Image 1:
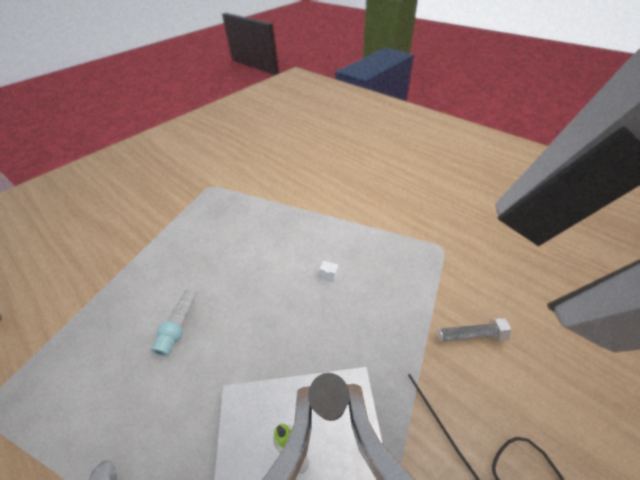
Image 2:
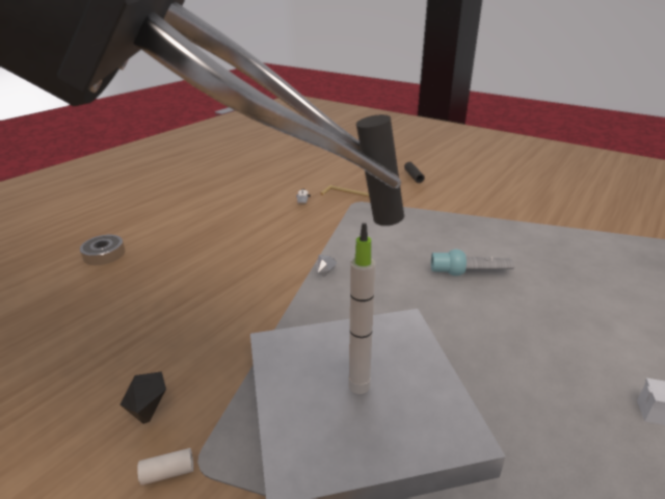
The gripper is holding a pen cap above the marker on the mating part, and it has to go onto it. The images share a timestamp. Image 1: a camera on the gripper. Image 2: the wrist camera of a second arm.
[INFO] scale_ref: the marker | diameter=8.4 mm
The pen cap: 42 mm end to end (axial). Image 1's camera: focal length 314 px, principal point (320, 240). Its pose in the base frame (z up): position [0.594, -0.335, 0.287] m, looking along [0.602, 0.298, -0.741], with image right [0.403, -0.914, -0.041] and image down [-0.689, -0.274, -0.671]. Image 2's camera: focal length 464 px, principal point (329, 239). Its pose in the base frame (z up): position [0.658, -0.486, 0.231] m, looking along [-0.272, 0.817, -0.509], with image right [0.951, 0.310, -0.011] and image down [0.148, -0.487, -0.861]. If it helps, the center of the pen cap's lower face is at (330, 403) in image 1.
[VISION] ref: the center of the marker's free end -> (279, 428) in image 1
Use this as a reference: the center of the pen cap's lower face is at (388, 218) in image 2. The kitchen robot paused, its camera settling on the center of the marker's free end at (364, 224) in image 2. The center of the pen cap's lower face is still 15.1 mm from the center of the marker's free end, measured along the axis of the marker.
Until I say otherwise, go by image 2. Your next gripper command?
Swing the pen cap's upper end 11° right and 2° to the far side, pivoting on its bottom. Move the pen cap 10.7 mm left and 21.8 mm to the far side. Then guide it straight on.
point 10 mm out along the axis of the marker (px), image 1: (276, 423)
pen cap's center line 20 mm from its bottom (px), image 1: (330, 400)
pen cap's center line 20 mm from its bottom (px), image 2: (381, 174)
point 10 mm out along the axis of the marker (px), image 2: (364, 204)
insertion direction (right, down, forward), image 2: [0.01, 0.86, 0.51]
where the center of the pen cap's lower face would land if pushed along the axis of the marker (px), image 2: (387, 249)
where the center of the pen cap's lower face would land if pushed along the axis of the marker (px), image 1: (331, 413)

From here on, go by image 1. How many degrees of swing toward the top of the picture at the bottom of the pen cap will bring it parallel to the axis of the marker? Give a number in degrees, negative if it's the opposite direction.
-11
